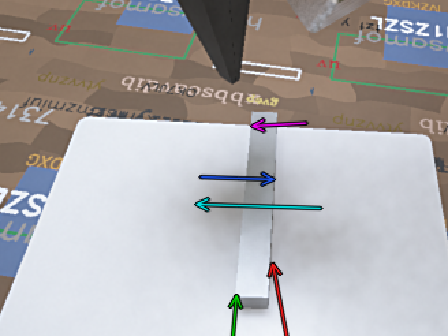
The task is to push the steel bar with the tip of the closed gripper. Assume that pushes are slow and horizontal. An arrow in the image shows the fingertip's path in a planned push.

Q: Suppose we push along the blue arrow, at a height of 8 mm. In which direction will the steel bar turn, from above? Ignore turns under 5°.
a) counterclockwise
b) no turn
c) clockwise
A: c
